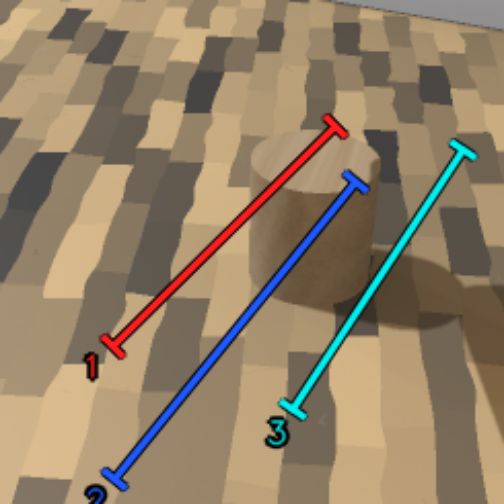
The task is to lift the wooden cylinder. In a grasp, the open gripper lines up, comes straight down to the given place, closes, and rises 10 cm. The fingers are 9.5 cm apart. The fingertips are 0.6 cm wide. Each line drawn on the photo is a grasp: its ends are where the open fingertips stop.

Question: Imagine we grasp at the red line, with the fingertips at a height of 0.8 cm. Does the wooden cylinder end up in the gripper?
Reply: No
